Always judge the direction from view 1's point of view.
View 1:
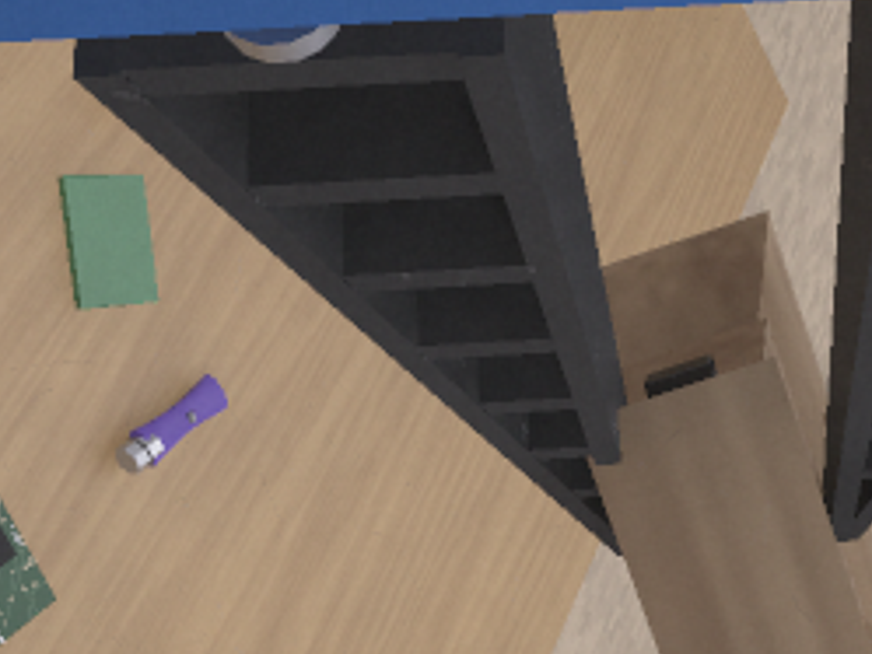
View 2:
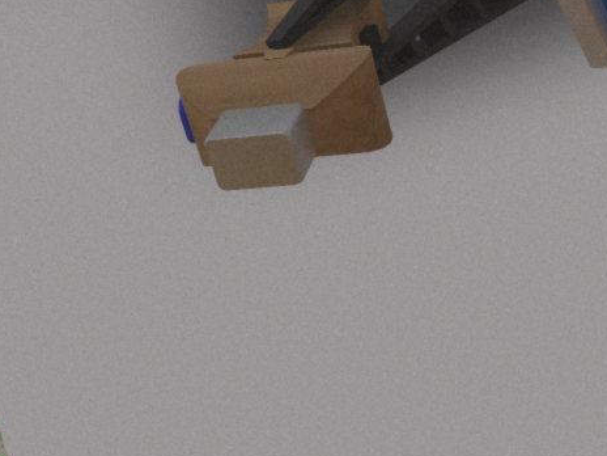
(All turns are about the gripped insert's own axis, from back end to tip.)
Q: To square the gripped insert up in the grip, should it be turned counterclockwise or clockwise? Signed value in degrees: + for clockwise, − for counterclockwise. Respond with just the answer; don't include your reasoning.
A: 15
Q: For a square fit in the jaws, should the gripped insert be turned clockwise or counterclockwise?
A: clockwise
